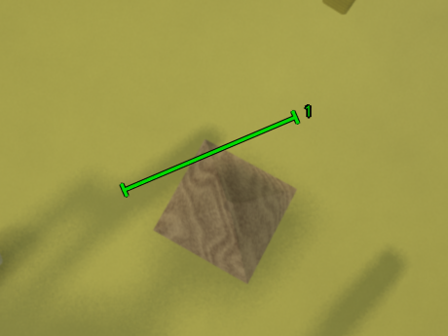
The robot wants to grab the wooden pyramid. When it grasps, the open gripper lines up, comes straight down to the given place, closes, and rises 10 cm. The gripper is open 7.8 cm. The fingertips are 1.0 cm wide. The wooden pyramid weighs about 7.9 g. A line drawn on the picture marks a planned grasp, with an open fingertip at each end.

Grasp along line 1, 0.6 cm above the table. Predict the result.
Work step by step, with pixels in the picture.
Open fingertips: [124, 190] and [295, 117]
Way in: clear.
The fingers overlap it by 0.2 cm from their tips.
They meet a corner or a slope.
That's too steep for friction to hold.
Answer: It slips out as the fingers close.
